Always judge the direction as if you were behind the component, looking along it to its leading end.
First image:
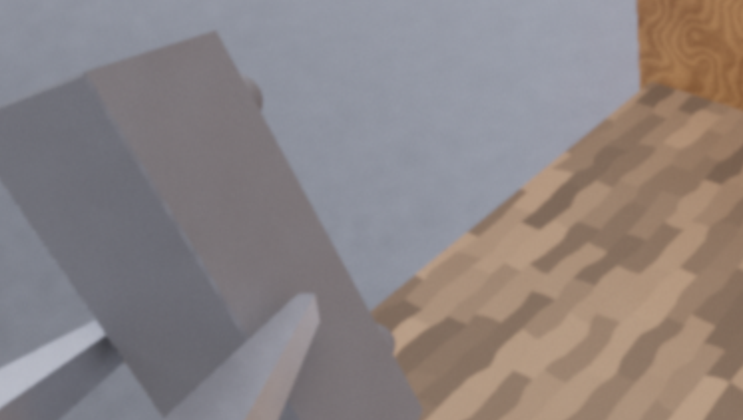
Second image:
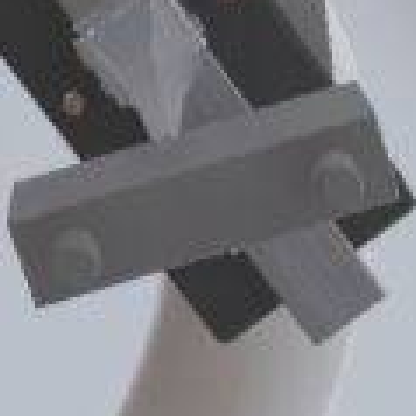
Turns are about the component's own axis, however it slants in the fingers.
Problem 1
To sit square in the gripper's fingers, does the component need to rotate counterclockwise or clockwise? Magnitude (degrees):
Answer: Clockwise, 19°

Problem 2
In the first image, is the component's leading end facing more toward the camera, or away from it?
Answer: Away
